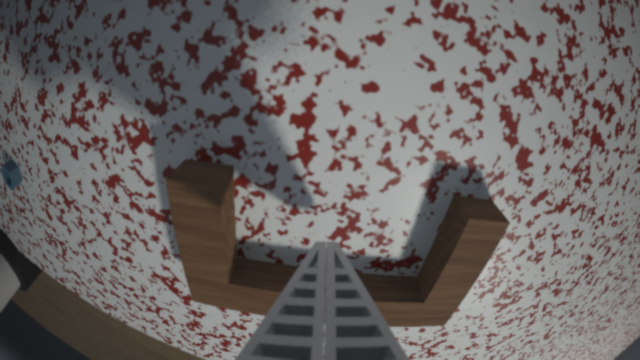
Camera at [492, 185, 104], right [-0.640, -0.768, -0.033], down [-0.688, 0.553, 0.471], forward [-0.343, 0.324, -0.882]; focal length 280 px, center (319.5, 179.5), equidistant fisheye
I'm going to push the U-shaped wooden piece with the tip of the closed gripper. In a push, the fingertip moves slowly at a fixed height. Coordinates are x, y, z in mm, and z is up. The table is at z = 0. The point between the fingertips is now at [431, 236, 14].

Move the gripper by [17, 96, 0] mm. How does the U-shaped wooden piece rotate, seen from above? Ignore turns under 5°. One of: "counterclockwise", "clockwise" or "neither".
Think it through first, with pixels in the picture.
The push goes from [326, 246] to [182, 297].
In the picture, it goes mostly left.
The center of mass is at [331, 277]. Projected to the push's height, it's at [331, 284].
The push's line passes above the center of mass.
Pushing left, above the center of mass, turns it counterclockwise.
Answer: counterclockwise
